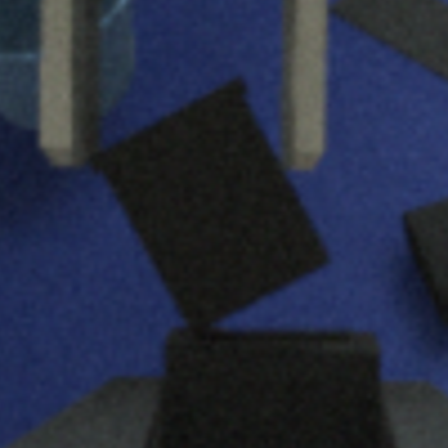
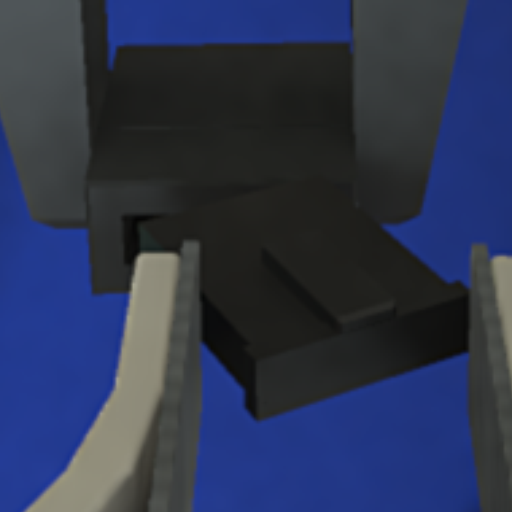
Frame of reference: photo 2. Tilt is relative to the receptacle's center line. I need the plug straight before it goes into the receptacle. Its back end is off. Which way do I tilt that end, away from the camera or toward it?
Away from the camera.

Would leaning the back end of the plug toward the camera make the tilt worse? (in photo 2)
Yes

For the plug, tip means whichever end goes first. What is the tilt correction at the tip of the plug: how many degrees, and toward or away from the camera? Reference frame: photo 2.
3° toward the camera

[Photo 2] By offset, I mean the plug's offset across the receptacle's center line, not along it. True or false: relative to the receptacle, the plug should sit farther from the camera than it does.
True

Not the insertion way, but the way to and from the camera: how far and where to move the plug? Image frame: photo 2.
5 mm farther from the camera

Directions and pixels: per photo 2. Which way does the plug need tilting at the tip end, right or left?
Right
